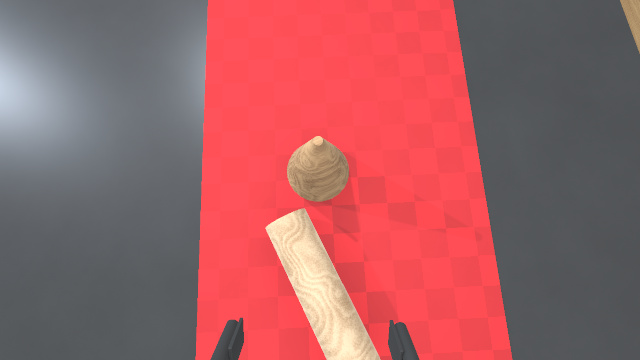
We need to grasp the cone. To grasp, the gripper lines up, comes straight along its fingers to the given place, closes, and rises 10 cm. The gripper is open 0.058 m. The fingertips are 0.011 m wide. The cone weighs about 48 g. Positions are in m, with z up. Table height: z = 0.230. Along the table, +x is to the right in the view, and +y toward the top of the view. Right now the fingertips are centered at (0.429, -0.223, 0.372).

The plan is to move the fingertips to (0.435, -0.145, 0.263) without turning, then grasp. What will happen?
The fingers miss it, and close on air.

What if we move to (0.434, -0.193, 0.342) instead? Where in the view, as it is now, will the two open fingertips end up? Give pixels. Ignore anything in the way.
(269, 250) and (381, 252)

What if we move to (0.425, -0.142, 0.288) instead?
(270, 178) and (350, 180)
